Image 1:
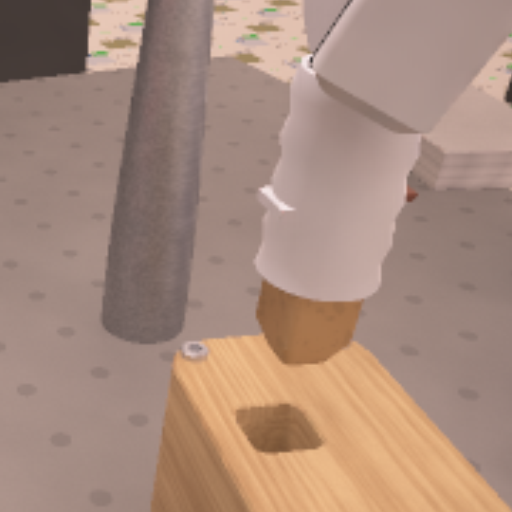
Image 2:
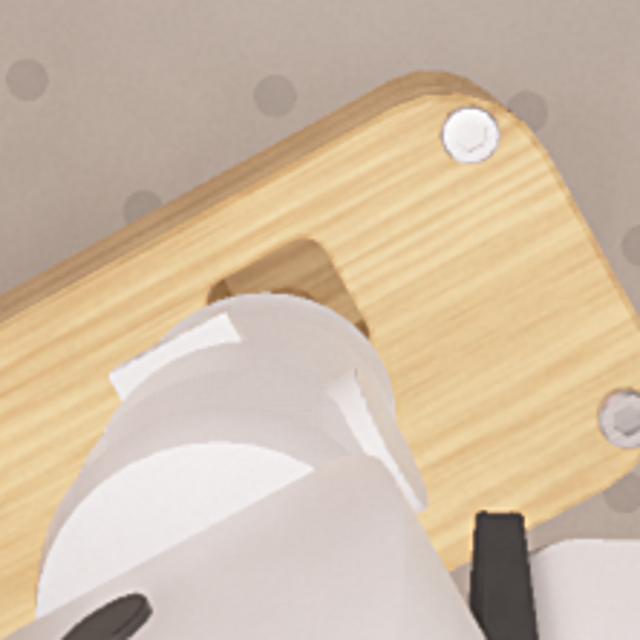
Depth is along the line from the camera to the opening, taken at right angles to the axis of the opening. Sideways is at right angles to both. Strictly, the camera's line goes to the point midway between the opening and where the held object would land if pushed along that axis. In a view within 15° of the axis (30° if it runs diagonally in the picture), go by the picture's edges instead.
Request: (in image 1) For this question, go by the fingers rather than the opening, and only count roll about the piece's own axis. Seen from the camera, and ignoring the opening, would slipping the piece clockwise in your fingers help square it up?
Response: Yes
